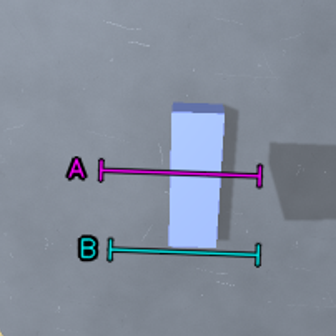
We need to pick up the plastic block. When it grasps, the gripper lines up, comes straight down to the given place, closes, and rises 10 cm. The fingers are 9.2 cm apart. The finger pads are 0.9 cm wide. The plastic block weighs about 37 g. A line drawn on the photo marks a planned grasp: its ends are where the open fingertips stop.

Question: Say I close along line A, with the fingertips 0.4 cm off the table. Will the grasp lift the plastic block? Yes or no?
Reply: Yes
